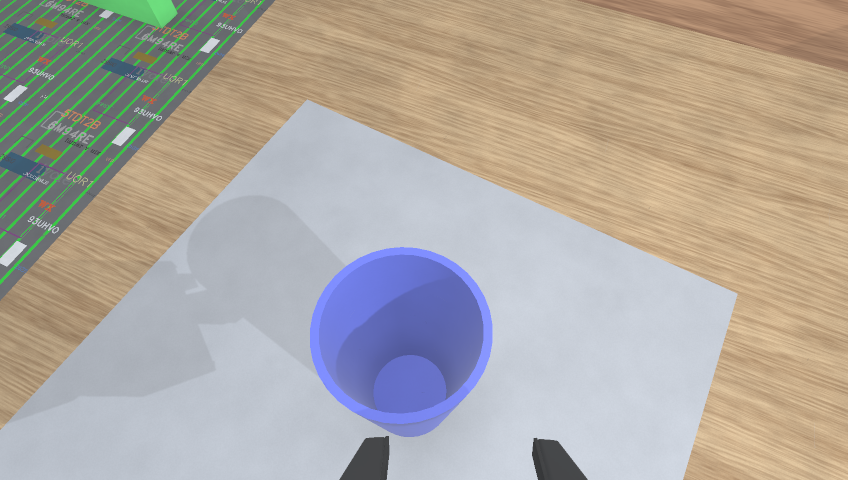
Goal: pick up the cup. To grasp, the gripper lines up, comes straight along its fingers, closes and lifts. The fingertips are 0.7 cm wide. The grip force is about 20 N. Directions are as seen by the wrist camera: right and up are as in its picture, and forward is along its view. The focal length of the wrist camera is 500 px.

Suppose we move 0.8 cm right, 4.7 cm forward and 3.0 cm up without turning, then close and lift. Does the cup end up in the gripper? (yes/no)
yes
